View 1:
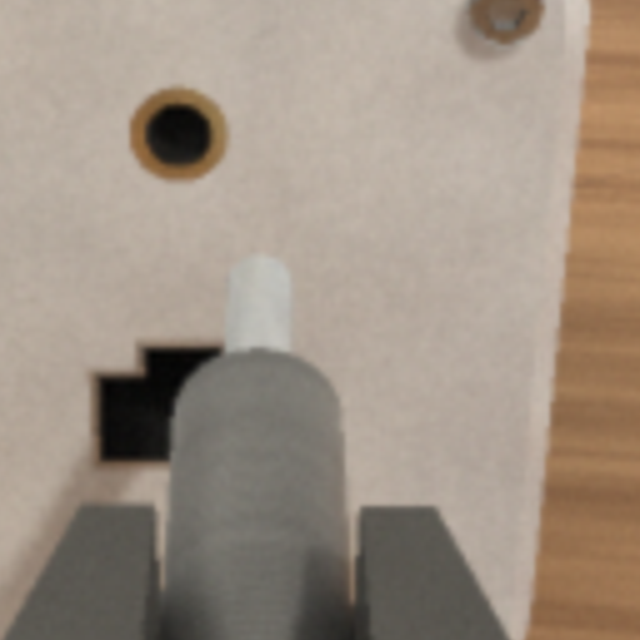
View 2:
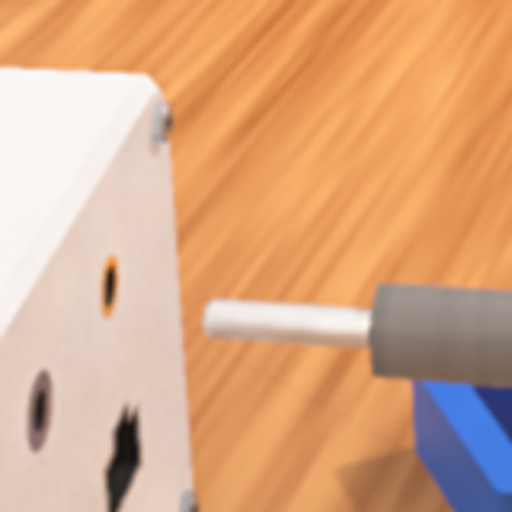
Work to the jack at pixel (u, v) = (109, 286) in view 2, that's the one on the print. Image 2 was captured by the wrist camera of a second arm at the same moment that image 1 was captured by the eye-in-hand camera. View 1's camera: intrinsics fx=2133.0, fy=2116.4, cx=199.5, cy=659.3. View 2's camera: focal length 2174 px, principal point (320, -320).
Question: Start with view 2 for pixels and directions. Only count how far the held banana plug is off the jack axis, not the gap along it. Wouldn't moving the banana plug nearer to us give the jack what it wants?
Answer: Yes
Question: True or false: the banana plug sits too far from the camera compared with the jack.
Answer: True
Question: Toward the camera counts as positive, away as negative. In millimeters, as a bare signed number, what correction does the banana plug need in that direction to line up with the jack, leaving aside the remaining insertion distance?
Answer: 7.6
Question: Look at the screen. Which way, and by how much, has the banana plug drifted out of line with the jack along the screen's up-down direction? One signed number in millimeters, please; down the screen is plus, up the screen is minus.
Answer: +2.5 mm
